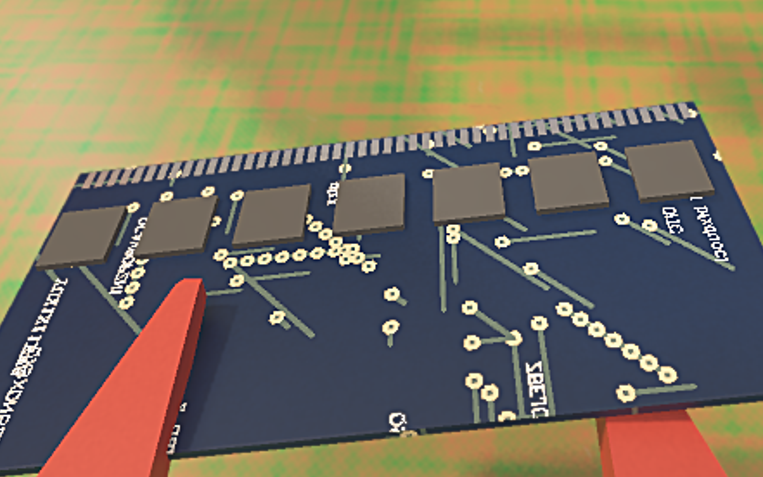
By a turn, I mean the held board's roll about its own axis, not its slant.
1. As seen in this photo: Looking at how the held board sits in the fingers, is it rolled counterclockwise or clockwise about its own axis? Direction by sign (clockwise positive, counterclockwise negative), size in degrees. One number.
-8
